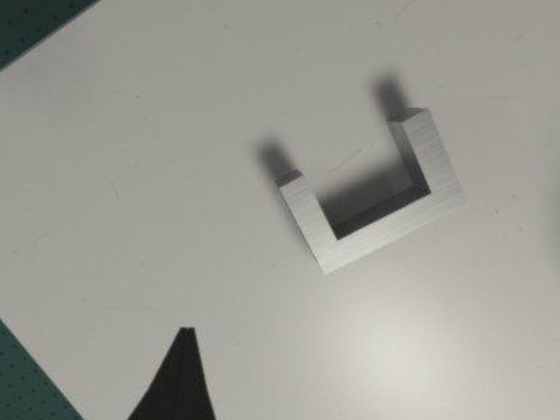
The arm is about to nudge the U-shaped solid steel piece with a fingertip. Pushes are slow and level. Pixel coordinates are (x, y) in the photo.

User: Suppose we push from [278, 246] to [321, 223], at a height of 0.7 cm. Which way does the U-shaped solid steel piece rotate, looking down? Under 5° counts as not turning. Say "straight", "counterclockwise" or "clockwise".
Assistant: straight
